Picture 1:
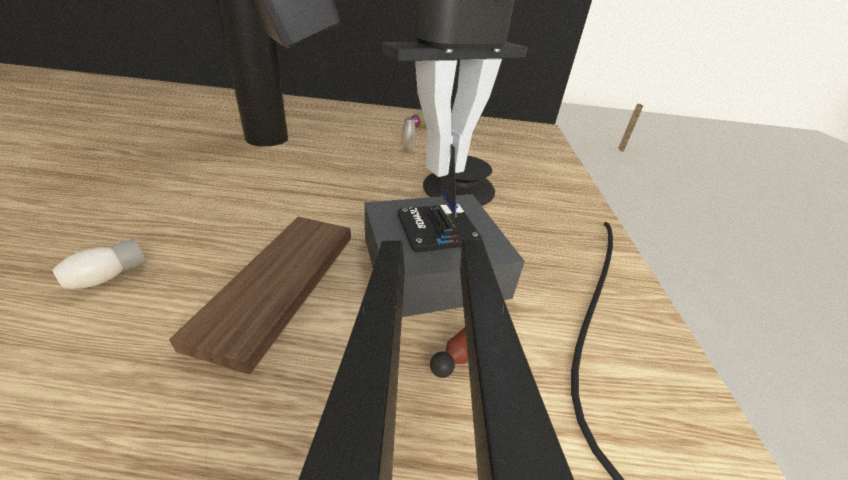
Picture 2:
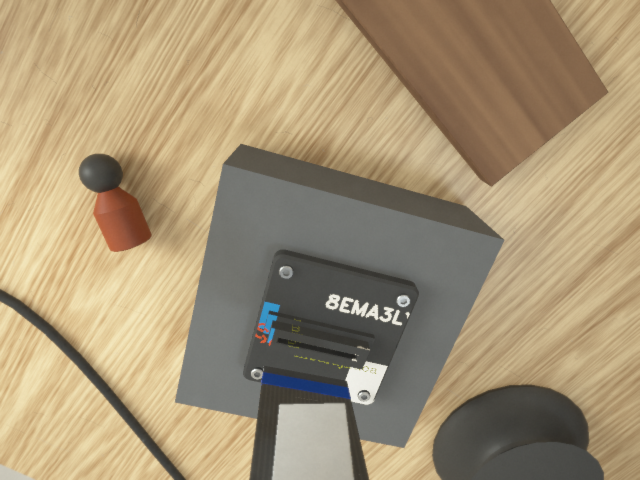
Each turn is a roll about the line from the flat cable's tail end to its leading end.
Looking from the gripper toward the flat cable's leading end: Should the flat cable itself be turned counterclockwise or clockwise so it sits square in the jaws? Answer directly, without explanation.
counterclockwise
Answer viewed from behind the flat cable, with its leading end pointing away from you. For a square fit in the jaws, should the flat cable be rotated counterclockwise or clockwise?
counterclockwise
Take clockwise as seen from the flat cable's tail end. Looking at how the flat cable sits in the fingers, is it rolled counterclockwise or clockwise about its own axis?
clockwise
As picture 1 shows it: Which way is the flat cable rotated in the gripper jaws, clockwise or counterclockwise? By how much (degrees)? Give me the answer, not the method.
14° clockwise
